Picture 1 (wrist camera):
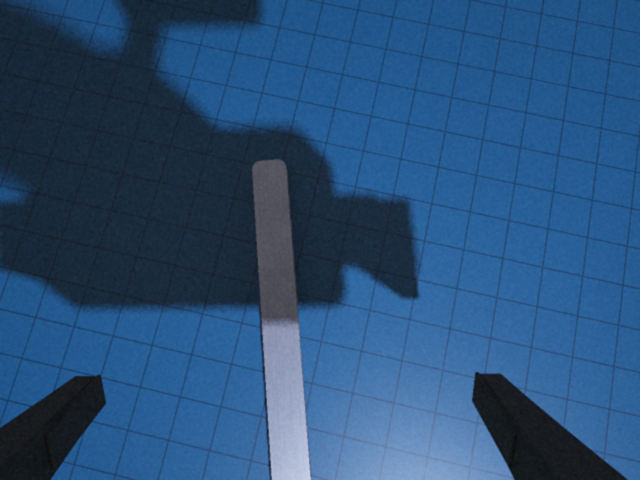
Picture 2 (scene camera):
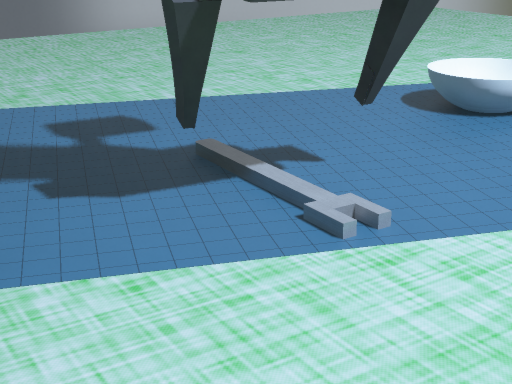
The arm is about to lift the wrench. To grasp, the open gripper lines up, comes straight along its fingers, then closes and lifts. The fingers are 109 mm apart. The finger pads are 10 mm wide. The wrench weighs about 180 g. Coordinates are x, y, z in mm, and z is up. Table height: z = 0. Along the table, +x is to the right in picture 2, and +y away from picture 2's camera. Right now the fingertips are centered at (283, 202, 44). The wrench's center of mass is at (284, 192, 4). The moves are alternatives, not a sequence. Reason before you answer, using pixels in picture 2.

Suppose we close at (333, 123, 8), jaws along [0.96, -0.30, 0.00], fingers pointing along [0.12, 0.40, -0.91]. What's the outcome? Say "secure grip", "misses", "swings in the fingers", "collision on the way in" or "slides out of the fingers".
Open fingertips: (278, 209) and (502, 233)
Their height above the table: 8 mm
Way in: clear.
The fingers overlap it by 3 mm from their tips.
They meet a corner or a slope.
That's too steep for friction to hold.
Answer: slides out of the fingers

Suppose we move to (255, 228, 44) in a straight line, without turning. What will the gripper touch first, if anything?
Path of the gripper's tip: (279, 111) to (232, 101)
Height above the table: 44 mm to 44 mm
Nothing is in the way.
Answer: Nothing

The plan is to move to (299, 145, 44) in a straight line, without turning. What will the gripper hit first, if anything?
Path of the gripper's tip: (279, 111) to (314, 137)
Height above the table: 44 mm to 44 mm
Nothing is in the way.
Answer: Nothing

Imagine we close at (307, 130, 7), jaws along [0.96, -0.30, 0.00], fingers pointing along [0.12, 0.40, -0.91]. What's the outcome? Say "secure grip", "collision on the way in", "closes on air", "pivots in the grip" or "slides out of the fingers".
Open fingertips: (227, 206) and (442, 229)
Their height above the table: 7 mm
Way in: clear.
The fingers overlap it by 4 mm from their tips.
They meet a corner or a slope.
That's too steep for friction to hold.
Answer: slides out of the fingers

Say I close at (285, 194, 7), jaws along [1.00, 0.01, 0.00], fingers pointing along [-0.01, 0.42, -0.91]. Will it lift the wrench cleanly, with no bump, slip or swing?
Open fingertips: (187, 177) and (375, 176)
Their height above the table: 7 mm
Way in: clear.
The fingers overlap it by 4 mm from their tips.
They meet a corner or a slope.
That's too steep for friction to hold.
Answer: No.
